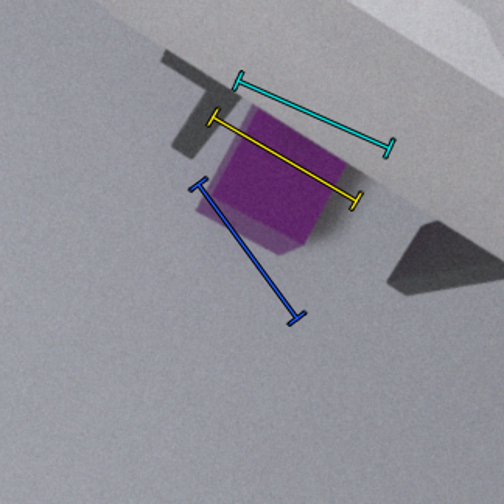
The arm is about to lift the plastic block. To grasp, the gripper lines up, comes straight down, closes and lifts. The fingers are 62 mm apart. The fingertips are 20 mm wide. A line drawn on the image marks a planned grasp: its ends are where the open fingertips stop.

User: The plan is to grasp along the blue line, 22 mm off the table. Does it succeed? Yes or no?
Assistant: No
